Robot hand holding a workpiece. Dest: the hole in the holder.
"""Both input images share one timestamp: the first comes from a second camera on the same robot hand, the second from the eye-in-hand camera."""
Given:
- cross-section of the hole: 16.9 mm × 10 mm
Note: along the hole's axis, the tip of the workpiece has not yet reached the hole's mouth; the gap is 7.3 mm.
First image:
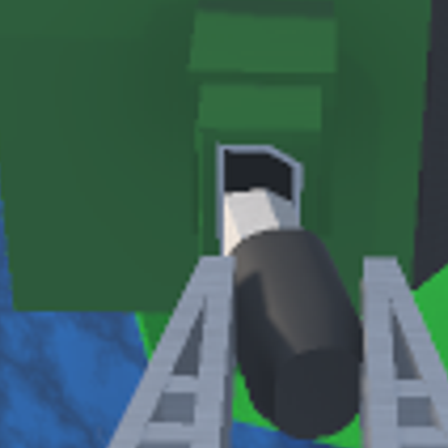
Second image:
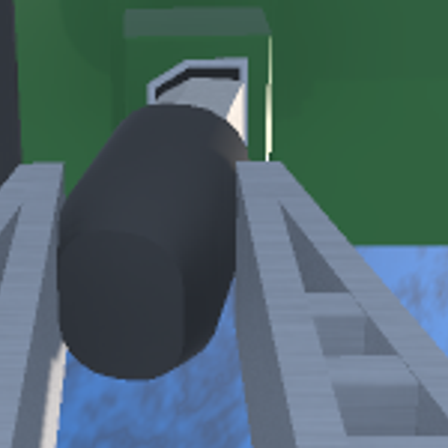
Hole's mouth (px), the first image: [259, 201]
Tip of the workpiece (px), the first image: [257, 239]
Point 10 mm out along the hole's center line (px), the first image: [257, 240]
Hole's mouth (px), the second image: [197, 132]
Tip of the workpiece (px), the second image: [201, 144]
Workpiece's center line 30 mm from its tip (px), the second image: [135, 275]
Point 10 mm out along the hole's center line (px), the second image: [202, 166]
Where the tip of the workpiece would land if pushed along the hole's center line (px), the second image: [198, 120]
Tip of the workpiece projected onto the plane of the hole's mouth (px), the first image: [258, 210]
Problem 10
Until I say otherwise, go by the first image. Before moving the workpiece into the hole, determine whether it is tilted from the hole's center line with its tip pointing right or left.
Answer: Left
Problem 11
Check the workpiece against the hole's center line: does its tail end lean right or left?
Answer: Right
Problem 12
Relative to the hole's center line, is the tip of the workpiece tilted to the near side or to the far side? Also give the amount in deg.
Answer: Far side, 1 deg
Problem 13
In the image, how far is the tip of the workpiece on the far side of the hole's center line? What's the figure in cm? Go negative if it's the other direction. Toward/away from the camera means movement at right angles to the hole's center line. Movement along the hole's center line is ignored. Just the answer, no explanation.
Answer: 0.2
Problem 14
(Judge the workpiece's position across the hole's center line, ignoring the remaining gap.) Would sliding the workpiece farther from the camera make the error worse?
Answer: Yes
